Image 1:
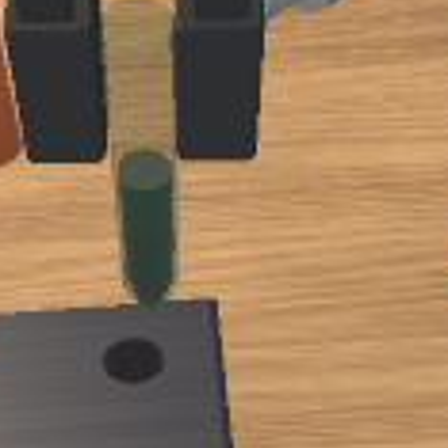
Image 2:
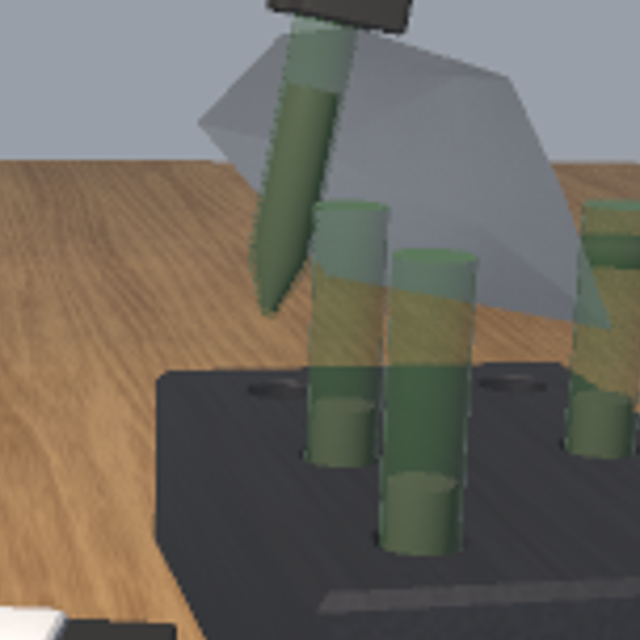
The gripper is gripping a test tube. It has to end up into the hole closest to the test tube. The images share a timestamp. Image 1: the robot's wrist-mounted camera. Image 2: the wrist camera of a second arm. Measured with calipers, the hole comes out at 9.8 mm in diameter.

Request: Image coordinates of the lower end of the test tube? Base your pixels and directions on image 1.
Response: (152, 308)

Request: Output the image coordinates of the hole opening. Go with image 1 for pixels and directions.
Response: (134, 359)

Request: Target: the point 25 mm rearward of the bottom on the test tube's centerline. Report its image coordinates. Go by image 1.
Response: (146, 197)

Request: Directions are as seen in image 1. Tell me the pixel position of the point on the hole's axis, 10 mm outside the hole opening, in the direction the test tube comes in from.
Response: (129, 314)

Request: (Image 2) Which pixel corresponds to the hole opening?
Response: (282, 390)

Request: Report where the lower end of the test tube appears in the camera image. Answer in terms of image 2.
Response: (267, 315)

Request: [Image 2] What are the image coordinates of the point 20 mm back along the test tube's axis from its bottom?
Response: (297, 167)

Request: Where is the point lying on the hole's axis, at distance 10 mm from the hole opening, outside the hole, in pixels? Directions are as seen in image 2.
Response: (284, 316)

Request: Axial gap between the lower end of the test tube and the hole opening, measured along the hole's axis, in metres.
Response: 0.0094 m

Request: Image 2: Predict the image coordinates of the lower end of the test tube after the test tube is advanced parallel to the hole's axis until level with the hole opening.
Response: (265, 384)

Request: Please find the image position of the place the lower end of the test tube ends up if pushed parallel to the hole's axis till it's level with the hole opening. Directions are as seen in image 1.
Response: (156, 351)

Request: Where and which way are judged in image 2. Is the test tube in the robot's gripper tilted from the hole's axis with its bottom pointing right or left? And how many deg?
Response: 10 degrees left

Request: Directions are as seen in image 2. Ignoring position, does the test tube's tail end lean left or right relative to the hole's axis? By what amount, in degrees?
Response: 10 degrees right

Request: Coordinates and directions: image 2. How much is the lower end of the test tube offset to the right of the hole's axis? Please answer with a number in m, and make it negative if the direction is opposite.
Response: -0.0022

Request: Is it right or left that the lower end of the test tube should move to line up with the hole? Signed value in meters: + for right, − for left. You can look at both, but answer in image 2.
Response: 0.0022

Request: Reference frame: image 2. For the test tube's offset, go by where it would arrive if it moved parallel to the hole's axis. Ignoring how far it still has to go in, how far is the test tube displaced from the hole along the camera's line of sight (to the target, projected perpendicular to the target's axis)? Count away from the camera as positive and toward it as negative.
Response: +3.1 mm

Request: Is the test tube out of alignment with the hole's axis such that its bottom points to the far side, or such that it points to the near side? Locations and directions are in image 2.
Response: near side

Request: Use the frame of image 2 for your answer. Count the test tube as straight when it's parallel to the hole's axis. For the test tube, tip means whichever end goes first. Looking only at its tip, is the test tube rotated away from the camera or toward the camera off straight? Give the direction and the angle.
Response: Toward the camera, 4°

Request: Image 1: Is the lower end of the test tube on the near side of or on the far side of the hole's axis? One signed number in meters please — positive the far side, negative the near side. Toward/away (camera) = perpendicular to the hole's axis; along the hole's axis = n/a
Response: 0.0014

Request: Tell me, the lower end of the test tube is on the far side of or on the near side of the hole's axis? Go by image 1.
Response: far side
